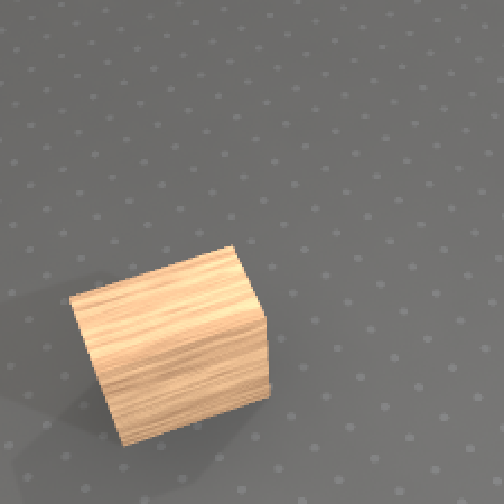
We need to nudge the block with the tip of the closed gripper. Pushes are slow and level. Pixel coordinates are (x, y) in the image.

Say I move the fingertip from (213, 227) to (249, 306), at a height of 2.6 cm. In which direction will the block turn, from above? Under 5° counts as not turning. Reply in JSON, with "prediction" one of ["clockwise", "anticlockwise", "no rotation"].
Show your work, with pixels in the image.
In the image, it goes mostly down.
The center of mass is at (175, 350). Projected to the push's height, it's at (172, 335).
The push's line passes right of the center of mass.
Pushing down, right of the center of mass, turns it clockwise.
Answer: {"prediction": "clockwise"}
